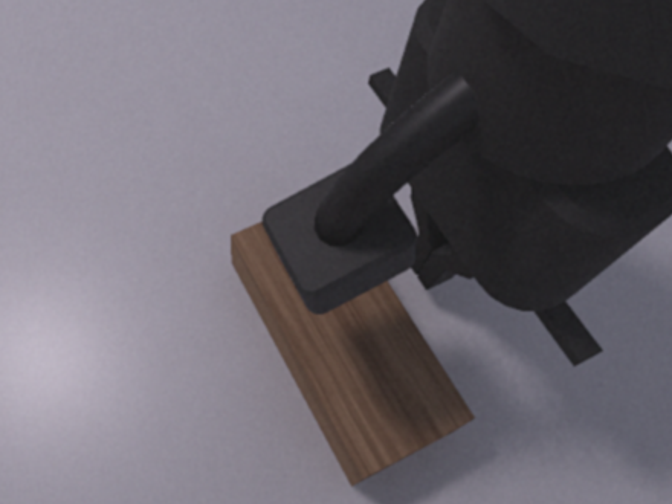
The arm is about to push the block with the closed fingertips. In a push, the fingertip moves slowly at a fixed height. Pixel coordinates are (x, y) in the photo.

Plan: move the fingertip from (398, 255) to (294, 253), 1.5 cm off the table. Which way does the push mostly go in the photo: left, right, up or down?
left

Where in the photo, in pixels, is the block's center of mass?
(340, 332)

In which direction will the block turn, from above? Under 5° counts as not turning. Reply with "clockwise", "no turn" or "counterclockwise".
counterclockwise
